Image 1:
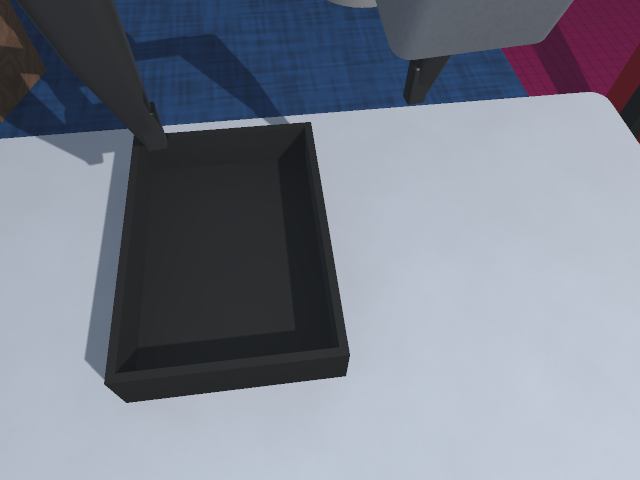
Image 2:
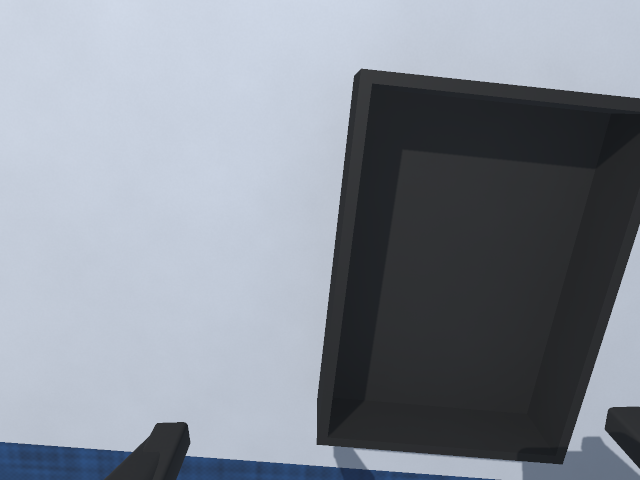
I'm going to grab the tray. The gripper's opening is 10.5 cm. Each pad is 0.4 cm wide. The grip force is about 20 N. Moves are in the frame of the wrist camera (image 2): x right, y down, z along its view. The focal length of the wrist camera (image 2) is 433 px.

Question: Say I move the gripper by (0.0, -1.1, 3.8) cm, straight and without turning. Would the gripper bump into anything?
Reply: No.

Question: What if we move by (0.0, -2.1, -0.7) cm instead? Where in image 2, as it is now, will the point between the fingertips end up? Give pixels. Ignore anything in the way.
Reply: (401, 351)

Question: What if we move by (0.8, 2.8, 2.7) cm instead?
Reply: (406, 478)

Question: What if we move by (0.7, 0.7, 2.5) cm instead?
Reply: (404, 415)

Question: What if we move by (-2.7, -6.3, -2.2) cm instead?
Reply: (284, 161)

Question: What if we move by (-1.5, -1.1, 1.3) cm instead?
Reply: (334, 365)

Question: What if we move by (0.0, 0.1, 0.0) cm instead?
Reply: (396, 427)

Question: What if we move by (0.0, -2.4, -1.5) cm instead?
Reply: (408, 346)
